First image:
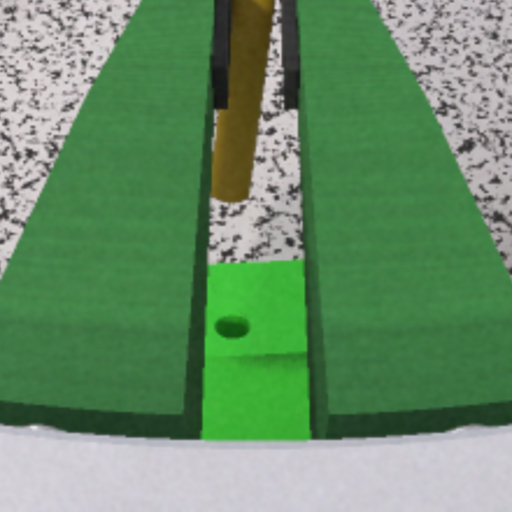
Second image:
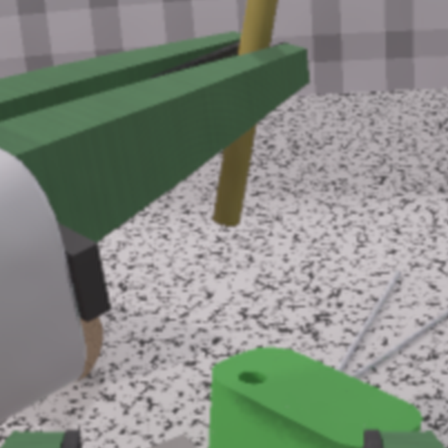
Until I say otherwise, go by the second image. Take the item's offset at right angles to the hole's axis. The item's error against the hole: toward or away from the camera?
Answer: Toward
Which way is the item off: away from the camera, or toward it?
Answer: toward
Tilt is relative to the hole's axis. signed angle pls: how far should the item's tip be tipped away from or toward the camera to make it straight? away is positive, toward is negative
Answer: -4°
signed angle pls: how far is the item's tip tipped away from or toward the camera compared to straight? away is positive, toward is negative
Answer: +4°
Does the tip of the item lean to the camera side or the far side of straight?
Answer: It leans to the far side, by 4°.
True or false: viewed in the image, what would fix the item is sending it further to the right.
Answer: True
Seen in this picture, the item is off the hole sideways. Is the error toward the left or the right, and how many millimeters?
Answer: Toward the left, 9.9 mm
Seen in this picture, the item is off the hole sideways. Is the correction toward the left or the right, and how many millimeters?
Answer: Toward the right, 9.9 mm
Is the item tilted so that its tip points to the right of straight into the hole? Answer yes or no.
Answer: no
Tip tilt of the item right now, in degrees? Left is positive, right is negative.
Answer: +6°
